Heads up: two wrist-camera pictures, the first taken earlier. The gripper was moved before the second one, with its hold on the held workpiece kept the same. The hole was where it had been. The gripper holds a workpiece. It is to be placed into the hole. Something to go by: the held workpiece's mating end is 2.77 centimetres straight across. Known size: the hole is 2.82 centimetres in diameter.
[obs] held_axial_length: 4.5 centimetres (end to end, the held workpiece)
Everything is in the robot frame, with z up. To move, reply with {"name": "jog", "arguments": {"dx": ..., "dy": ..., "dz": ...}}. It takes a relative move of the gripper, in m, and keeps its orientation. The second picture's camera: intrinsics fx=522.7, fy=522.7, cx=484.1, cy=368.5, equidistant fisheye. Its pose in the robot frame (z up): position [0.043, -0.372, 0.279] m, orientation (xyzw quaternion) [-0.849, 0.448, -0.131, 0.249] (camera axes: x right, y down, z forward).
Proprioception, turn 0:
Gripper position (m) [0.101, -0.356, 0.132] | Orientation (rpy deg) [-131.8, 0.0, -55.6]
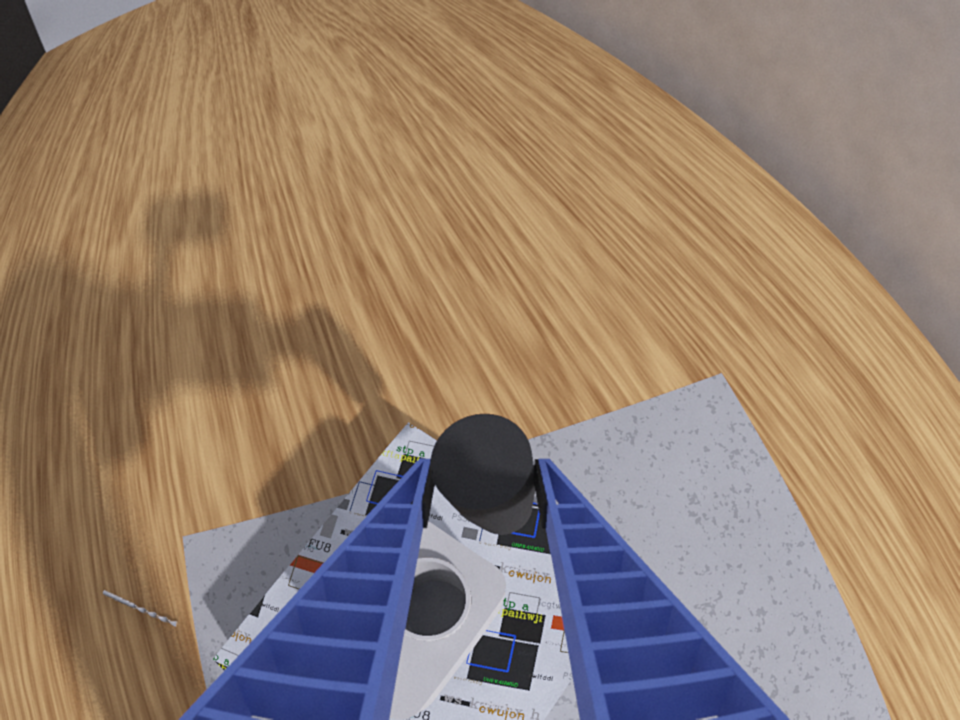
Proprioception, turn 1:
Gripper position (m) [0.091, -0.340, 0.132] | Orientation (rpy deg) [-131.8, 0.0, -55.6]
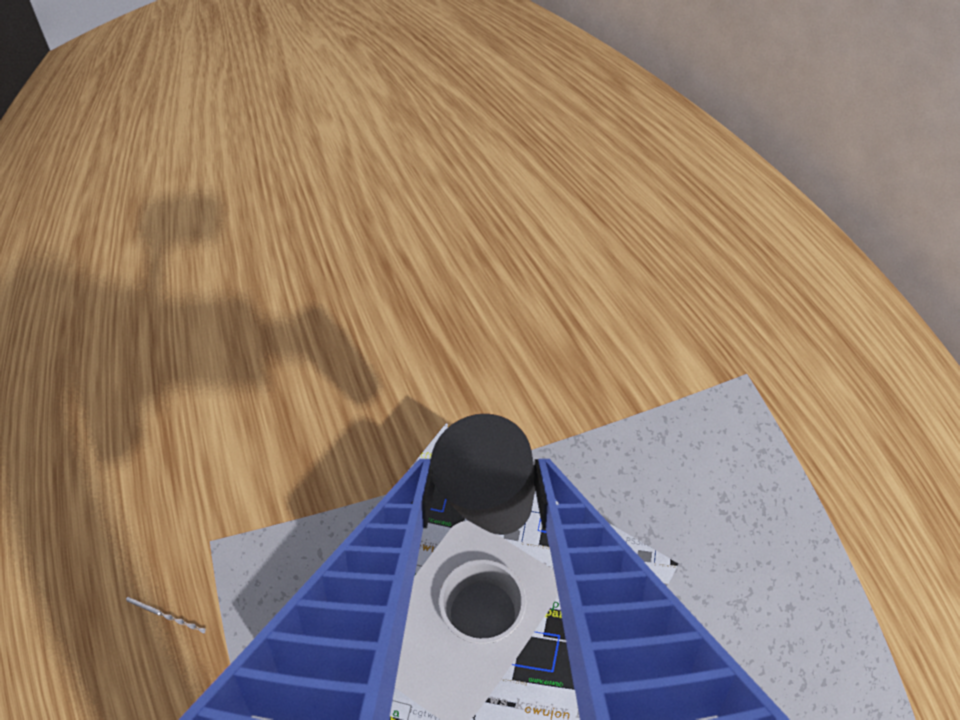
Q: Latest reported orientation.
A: [-131.8, 0.0, -55.6]
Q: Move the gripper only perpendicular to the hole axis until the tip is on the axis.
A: {"name": "jog", "arguments": {"dx": -0.031, "dy": -0.013, "dz": 0.000}}
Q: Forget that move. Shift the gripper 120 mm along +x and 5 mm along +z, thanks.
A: {"name": "jog", "arguments": {"dx": 0.120, "dy": 0.000, "dz": 0.005}}
